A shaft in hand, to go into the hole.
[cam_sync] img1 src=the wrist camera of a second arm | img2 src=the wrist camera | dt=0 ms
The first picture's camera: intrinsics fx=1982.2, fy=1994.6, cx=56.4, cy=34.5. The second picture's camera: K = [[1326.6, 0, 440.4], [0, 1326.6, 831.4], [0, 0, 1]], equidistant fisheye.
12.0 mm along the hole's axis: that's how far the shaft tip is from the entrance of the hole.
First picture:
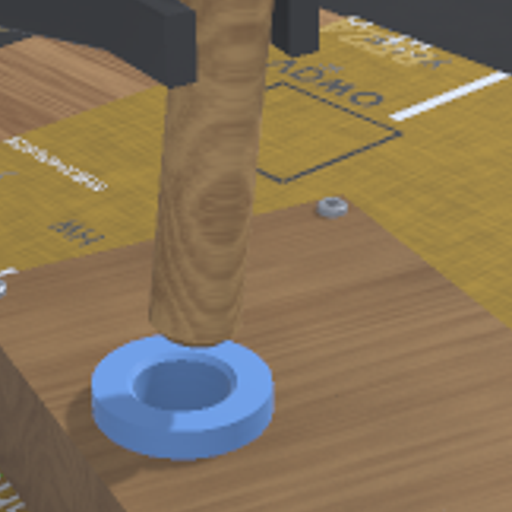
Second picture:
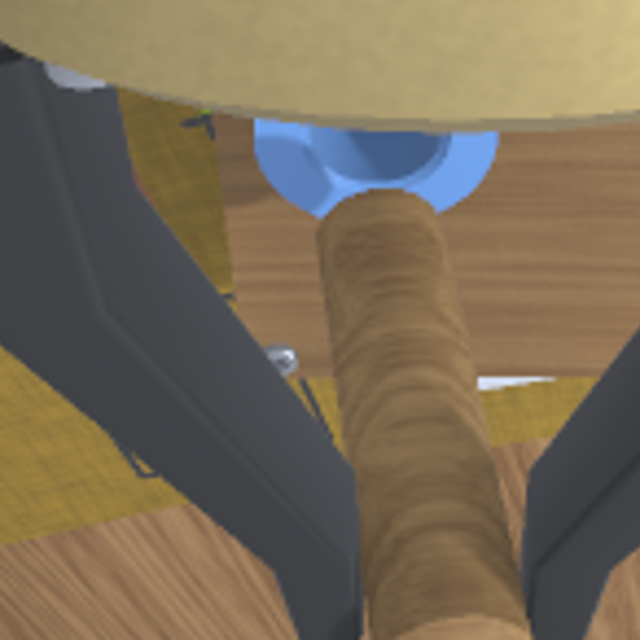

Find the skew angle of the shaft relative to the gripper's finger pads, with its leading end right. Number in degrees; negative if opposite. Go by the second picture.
-8
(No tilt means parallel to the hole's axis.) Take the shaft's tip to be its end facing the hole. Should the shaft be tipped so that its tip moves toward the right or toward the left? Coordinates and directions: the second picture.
Its tip should move toward the right.
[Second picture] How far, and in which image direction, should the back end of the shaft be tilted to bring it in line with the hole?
6° to the left
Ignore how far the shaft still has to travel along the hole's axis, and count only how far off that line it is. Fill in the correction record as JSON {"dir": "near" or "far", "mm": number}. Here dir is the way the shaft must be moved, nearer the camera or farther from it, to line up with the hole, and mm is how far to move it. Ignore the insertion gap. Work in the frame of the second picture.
{"dir": "near", "mm": 4.7}
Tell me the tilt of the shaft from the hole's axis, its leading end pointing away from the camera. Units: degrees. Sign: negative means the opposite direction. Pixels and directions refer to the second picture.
0
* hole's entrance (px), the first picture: x=181, y=380
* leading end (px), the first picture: x=193, y=331
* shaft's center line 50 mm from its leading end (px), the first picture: x=219, y=47
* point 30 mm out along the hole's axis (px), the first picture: x=179, y=223
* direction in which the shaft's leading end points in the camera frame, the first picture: [-0.06, 0.94, 0.33]
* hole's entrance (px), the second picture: x=375, y=138
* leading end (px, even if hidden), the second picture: x=377, y=225
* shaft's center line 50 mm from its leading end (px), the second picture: x=435, y=546
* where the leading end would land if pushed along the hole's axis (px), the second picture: x=377, y=166
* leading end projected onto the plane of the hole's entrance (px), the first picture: x=194, y=393
